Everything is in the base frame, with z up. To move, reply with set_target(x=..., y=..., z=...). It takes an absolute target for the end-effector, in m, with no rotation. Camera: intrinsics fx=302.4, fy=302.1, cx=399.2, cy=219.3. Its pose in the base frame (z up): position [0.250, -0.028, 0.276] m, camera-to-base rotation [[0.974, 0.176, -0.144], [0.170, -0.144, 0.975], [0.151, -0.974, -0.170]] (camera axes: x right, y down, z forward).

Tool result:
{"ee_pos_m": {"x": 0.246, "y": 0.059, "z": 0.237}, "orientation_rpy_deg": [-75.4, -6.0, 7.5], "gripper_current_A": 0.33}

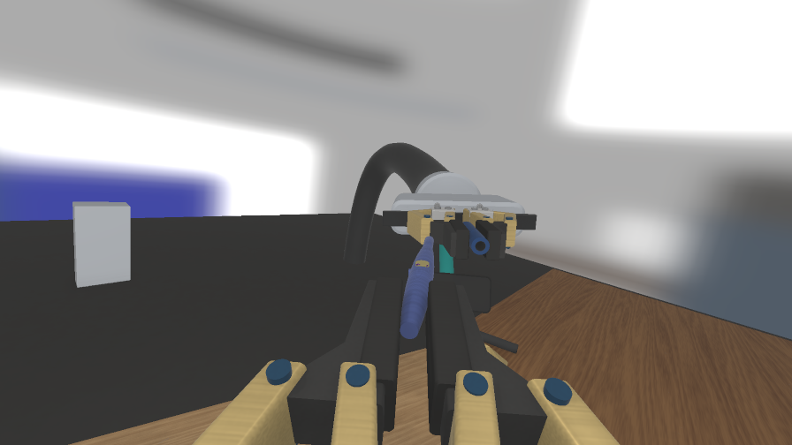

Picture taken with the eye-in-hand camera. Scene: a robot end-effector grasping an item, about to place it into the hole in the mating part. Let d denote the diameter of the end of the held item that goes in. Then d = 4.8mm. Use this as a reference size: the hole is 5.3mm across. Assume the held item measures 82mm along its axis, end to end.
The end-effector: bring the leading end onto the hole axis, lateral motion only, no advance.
set_target(x=0.274, y=0.063, z=0.236)
